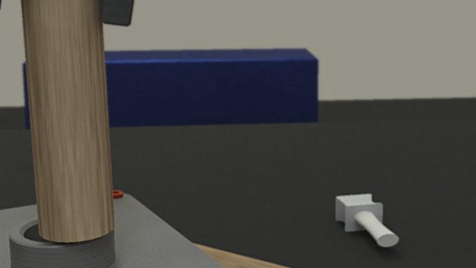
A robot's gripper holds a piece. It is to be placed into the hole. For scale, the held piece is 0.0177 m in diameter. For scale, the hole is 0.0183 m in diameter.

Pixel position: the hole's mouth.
[62, 227]

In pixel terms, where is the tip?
[77, 228]

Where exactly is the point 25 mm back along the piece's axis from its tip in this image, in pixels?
[70, 126]

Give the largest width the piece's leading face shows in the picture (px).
76

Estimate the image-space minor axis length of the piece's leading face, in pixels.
25

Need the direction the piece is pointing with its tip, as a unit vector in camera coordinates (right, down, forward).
[0.02, 0.98, 0.20]

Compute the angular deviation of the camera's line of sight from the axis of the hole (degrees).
71

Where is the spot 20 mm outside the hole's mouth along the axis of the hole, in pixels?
[58, 148]

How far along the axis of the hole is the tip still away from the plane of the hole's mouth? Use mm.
1.4 mm

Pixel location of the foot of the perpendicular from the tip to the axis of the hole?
[61, 222]

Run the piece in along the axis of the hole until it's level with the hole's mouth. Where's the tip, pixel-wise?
[77, 234]

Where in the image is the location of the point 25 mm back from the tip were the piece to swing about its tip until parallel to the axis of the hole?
[72, 126]

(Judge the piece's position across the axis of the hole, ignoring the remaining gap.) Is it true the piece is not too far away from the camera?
Yes

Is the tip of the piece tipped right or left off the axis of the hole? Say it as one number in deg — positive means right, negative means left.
1

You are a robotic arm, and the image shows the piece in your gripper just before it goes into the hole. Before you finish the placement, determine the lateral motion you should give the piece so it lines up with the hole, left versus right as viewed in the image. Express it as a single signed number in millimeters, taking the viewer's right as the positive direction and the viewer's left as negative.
-3.5 mm

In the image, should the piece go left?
Yes

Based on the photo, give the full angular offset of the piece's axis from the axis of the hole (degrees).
1
